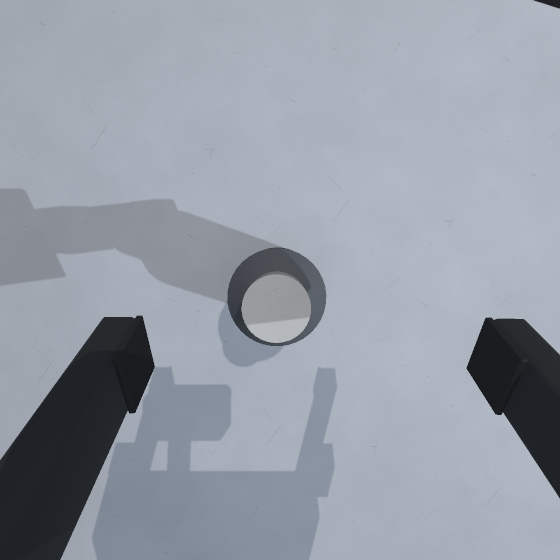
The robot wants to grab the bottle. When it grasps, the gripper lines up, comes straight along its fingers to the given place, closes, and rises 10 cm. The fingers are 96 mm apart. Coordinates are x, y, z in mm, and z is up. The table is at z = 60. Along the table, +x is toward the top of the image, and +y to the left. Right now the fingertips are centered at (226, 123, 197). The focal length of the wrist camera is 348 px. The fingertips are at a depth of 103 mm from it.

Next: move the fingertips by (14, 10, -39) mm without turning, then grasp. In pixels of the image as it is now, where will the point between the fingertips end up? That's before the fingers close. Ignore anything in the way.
(278, 281)

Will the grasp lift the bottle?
Yes.

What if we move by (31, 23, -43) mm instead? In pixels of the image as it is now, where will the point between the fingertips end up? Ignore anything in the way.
(245, 239)

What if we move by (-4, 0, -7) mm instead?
(310, 350)

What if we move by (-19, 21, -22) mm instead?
(247, 376)

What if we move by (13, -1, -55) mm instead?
(303, 280)
